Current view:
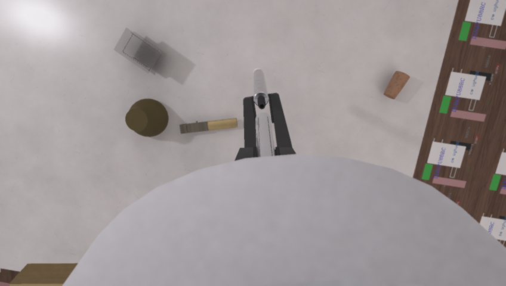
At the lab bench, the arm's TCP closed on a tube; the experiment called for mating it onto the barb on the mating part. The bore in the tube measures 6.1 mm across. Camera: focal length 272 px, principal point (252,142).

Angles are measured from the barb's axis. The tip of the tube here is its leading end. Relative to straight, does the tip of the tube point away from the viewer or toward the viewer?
toward
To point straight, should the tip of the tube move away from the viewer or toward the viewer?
away
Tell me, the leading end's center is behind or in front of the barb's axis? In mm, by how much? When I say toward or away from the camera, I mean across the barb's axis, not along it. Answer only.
in front, 2 mm
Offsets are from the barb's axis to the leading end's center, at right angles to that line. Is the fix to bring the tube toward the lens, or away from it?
Away from the lens, 2 mm.
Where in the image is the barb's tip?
(261,106)
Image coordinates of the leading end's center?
(263,118)
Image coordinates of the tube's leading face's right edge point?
(270,118)
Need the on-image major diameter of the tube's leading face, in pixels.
15 px
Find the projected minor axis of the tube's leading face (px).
13 px
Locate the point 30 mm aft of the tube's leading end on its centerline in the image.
(265,147)
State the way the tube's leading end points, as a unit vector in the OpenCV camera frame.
[-0.01, -0.55, 0.84]
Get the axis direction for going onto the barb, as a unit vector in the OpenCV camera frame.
[0.00, -0.42, 0.91]
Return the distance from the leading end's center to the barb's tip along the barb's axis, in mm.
30 mm
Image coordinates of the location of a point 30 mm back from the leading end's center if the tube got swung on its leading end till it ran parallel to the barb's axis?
(265,140)
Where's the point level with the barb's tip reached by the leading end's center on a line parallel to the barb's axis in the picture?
(261,104)
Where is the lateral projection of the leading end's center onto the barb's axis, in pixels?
(263,121)
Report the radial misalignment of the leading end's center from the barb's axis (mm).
2 mm
